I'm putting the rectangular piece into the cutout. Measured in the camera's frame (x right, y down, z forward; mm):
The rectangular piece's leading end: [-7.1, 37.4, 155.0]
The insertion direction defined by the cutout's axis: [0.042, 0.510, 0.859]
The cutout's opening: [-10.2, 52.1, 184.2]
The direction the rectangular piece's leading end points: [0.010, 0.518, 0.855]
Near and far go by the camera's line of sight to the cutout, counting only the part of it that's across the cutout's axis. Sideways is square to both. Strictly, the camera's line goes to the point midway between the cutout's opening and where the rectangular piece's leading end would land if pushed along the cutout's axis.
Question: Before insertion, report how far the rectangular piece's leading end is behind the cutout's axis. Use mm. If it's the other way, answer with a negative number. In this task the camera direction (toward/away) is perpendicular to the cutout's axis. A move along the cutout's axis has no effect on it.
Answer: -3.5
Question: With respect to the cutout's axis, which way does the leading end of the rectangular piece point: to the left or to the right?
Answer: Left
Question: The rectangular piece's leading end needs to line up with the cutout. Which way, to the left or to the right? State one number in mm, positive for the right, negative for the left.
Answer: -3.5
